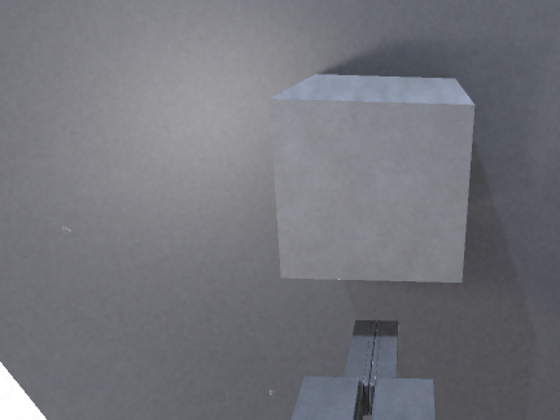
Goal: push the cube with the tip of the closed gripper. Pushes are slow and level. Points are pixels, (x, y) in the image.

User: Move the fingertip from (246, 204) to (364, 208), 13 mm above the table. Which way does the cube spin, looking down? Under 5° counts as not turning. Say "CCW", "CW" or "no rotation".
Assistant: CCW
